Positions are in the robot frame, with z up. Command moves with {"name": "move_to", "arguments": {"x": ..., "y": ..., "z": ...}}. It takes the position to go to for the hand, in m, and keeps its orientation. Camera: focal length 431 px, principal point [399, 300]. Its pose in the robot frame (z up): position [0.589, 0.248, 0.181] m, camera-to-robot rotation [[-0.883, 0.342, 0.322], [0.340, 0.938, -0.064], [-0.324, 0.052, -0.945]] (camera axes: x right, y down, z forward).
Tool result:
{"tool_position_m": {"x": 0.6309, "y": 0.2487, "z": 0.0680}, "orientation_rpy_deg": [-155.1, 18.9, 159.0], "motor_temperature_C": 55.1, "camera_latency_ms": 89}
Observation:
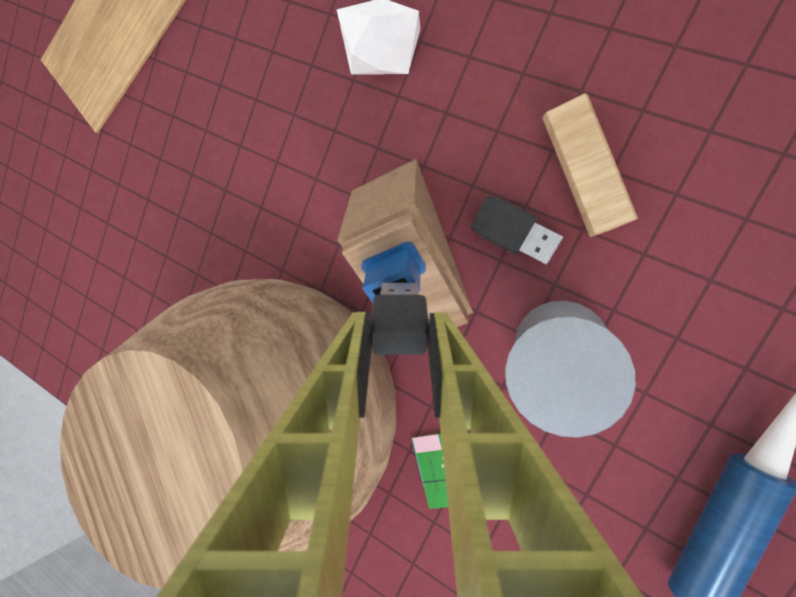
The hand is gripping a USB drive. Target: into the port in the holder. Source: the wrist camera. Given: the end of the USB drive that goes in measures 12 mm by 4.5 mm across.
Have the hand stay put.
{"name": "move_to", "arguments": {"x": 0.6309, "y": 0.2487, "z": 0.0680}}

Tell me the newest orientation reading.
[-155.1, 18.9, 159.0]

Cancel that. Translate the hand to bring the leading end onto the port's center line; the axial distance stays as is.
{"name": "move_to", "arguments": {"x": 0.6344, "y": 0.2489, "z": 0.0678}}
